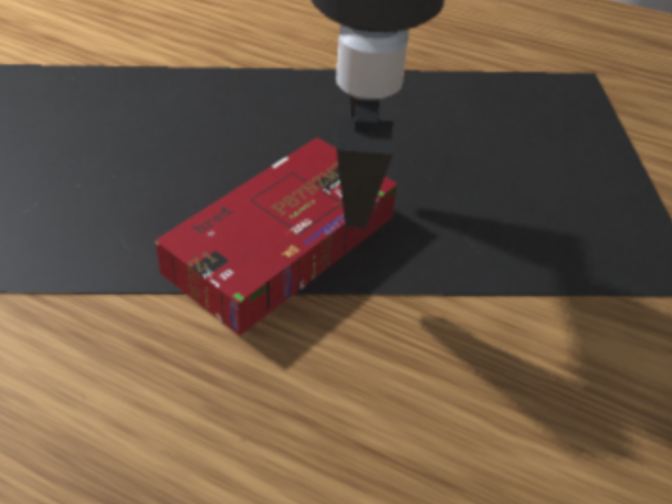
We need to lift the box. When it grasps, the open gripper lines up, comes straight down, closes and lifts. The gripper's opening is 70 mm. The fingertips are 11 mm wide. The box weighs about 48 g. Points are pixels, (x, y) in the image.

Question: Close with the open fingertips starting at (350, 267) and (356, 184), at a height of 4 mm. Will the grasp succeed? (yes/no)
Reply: no
